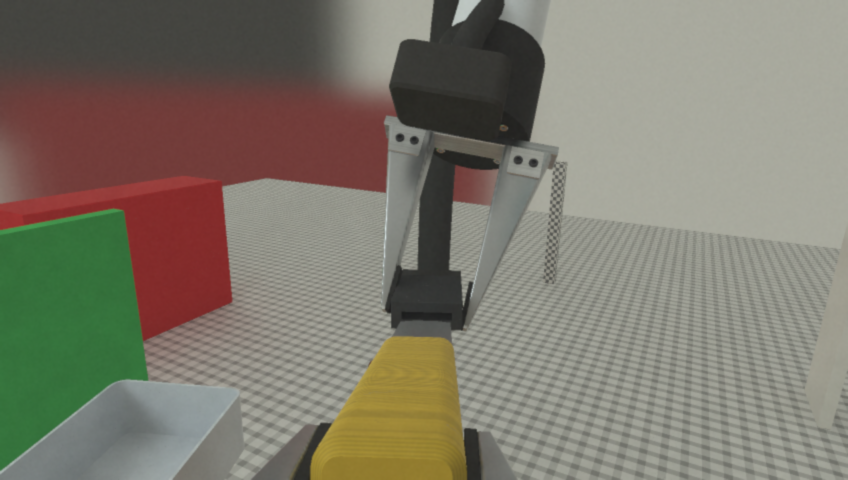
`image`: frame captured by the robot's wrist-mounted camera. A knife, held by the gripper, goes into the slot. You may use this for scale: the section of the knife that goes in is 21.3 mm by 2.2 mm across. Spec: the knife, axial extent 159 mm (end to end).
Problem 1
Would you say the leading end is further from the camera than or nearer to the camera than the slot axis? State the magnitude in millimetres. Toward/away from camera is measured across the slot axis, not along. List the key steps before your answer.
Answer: Leading end at (426, 322), slot at (426, 316)
Gap along the axis ≈ 2.3 mm
Pushed straight in, it lands at (426, 320)
Its miss has a component of 4.1 px further from the camera
Scale that way ≈ 2.12 px/mm
Offset = 4.1 / 2.12 = 1.9 mm
=> 1.9 mm further

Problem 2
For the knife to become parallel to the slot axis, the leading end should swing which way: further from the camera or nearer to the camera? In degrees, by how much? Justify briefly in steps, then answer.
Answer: If it were straight, the knife would be seen about 21° from end-on
It's seen about 8° from end-on
Its tail end leans 21 - 8 = 13° nearer to the camera, so its leading end points further from the camera
=> 13 degrees nearer

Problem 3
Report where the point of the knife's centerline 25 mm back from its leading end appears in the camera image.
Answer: (423, 331)

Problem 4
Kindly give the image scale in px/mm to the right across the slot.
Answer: 2.2

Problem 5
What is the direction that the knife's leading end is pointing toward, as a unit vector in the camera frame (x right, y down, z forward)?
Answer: [0.04, 0.02, 1.00]

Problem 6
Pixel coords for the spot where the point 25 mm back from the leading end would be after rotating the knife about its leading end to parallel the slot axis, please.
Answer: (422, 344)
